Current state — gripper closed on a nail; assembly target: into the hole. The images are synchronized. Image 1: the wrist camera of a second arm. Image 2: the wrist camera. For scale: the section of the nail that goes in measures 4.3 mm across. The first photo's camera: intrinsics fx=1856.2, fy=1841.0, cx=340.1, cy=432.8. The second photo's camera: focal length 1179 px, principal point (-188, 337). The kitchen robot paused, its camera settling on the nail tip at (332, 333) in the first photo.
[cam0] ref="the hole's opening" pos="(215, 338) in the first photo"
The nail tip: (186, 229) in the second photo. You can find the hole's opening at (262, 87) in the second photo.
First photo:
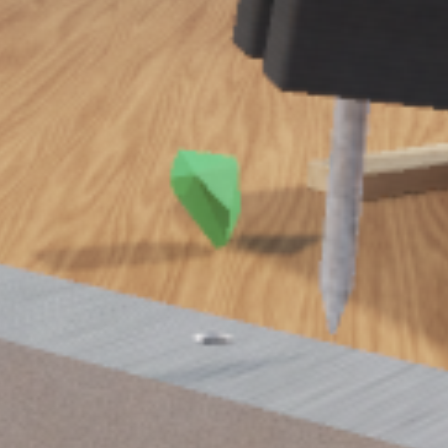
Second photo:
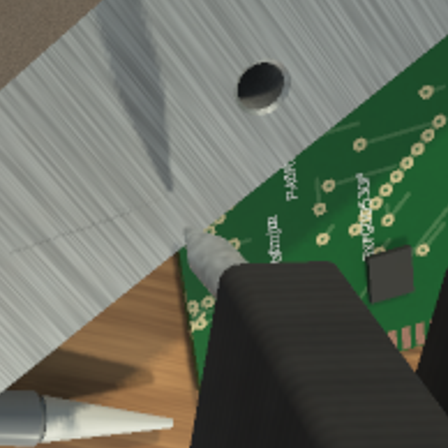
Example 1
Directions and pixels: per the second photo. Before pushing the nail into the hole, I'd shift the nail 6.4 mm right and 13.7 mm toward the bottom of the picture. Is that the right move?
Not yet. That move goes the wrong way. Swing the nail's rear end 3° toward the top of the picture, pivoting on its leading end. Shift the nail 6.4 mm right and 13.7 mm toward the top of the picture. Then guide it straight in.
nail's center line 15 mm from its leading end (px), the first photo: (342, 218)
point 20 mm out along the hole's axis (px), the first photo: (218, 186)
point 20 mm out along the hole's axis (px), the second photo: (363, 148)
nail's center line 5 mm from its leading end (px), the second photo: (204, 250)
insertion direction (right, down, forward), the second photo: [-0.07, -0.44, 0.89]
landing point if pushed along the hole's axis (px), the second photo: (178, 221)
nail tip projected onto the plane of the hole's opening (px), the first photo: (331, 350)
